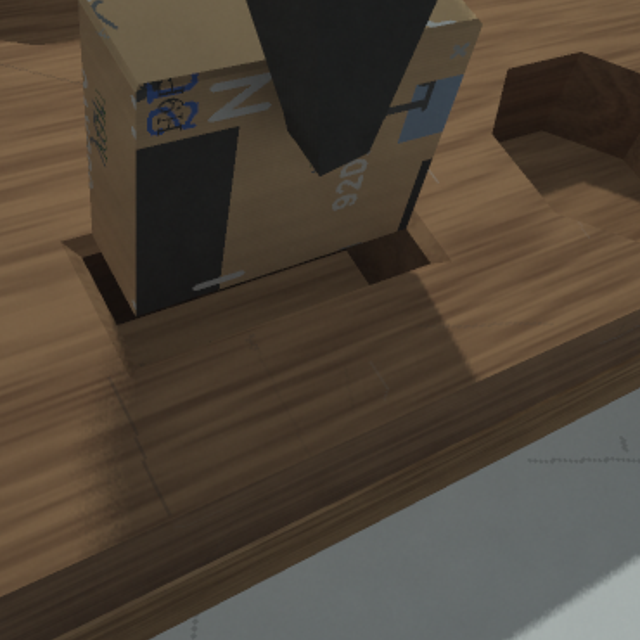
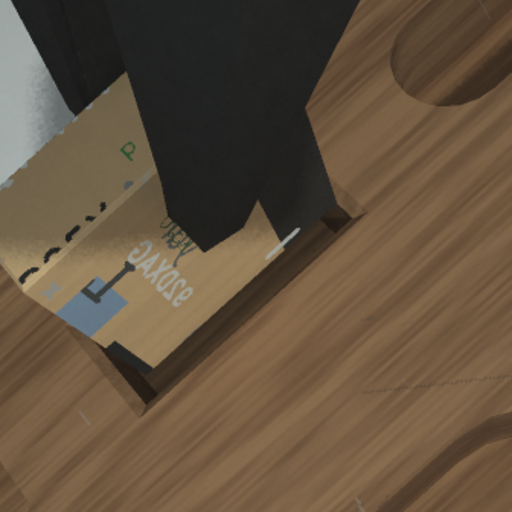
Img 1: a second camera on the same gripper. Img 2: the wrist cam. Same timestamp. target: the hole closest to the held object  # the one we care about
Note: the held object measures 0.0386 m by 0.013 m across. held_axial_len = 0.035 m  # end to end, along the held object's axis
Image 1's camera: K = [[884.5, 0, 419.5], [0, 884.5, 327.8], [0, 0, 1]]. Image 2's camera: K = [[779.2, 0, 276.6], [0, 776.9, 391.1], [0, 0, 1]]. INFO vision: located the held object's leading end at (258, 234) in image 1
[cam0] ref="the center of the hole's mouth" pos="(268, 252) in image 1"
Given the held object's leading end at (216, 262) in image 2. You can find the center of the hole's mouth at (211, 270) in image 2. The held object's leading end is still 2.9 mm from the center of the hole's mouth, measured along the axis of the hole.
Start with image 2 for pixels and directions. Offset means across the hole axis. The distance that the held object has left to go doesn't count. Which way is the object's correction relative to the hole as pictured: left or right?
Left
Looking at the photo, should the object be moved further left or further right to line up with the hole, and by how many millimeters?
Further left, 1.7 mm
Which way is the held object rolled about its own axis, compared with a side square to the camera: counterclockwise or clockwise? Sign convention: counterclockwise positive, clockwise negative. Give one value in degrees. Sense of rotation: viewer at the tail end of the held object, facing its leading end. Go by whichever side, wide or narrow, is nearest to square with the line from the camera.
5.2
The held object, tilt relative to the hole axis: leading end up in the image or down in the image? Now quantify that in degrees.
0.2° up
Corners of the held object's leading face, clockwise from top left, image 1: (98, 240), (357, 168), (400, 229), (138, 314)
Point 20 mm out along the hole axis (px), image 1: (289, 144)
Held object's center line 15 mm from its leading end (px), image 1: (272, 152)
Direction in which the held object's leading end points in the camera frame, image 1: [-0.25, 0.56, 0.79]
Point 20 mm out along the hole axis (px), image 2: (164, 211)
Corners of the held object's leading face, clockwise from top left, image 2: (103, 318), (282, 156), (332, 204), (147, 371)
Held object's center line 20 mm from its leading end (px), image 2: (168, 200)
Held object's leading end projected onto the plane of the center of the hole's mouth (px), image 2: (221, 269)
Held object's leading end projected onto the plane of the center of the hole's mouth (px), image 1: (256, 248)
